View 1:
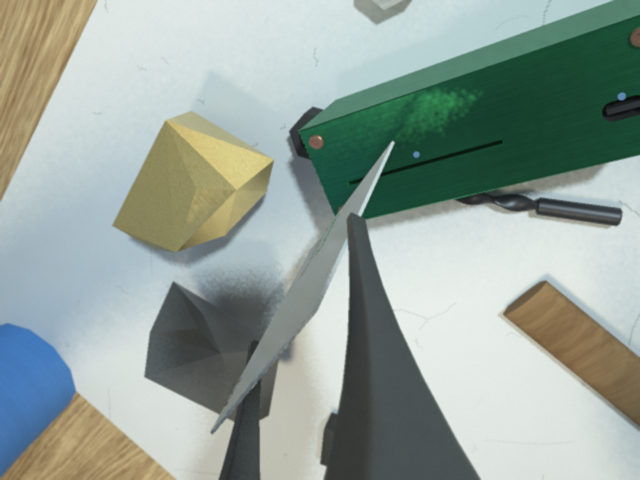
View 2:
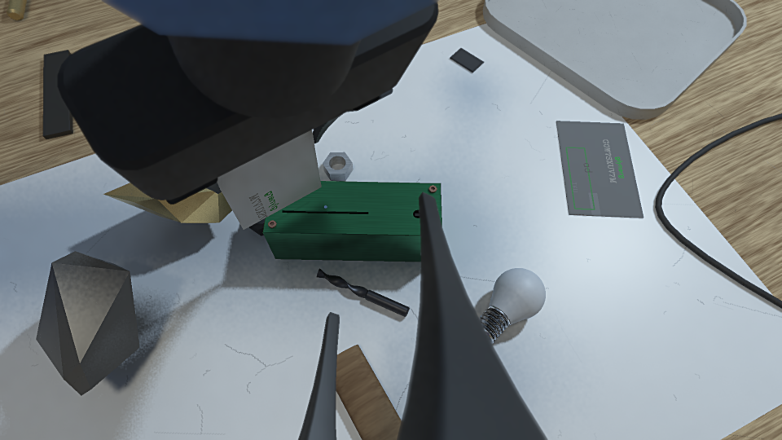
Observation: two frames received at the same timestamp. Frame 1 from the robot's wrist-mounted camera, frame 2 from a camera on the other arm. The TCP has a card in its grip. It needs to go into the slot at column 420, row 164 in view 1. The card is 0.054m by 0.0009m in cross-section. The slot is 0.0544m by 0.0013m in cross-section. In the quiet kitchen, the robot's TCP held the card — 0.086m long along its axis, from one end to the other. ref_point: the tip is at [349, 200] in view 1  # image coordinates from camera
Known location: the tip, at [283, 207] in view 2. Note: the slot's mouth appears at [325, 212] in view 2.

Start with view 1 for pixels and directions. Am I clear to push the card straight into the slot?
No. Tilt the card's back end 4 deg left and 3 deg up in the image, pivoting on its tip. Twist it 35 deg clockwise, as seen from its back end. Shift the card 21.4 mm right and 12.5 mm up in the image. Then slide it straight in.
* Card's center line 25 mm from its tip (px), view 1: [329, 238]
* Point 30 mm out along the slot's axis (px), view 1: [399, 201]
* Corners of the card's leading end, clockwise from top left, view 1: [389, 144], [392, 145], [314, 248], [312, 247]
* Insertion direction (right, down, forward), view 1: [0.35, -0.47, 0.81]
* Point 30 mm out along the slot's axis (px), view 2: [319, 187]
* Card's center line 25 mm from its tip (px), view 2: [276, 188]
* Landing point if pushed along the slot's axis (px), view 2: [285, 215]
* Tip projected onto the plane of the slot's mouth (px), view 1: [357, 189]
